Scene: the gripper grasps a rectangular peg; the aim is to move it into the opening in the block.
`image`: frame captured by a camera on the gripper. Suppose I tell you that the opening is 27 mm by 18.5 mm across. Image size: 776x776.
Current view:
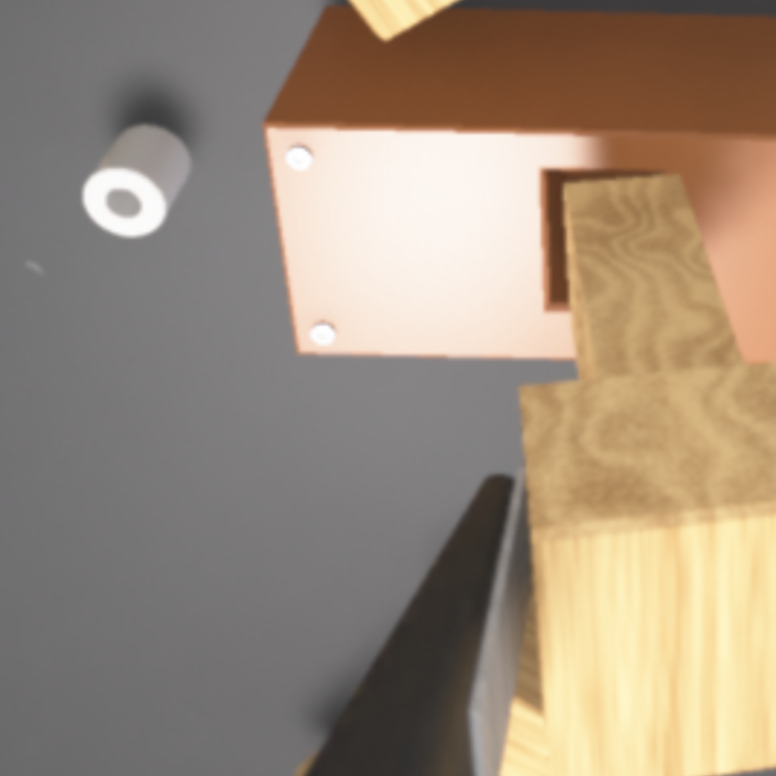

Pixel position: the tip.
[624, 253]
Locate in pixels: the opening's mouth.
[602, 242]
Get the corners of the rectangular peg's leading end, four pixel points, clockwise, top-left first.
[563, 183], [679, 174], [682, 319], [571, 330]
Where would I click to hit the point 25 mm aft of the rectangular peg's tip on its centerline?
[644, 338]
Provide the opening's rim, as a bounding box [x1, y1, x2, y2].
[544, 172, 659, 309]
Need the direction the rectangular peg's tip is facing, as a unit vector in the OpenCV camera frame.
[-0.16, -0.43, 0.89]
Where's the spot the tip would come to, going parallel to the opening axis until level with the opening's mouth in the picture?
[627, 219]
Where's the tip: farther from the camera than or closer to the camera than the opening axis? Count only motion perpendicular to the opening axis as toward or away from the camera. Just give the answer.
Closer
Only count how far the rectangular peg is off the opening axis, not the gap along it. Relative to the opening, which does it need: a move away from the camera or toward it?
away
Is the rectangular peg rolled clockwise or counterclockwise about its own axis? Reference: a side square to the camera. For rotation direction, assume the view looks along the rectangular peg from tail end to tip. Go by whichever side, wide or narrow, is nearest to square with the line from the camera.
Clockwise
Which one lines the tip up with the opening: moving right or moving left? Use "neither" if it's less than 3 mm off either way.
Left
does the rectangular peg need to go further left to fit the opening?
yes
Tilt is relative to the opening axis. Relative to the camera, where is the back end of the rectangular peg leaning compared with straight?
Toward the camera
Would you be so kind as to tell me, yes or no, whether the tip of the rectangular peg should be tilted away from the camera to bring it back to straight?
No
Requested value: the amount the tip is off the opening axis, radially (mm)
6.3
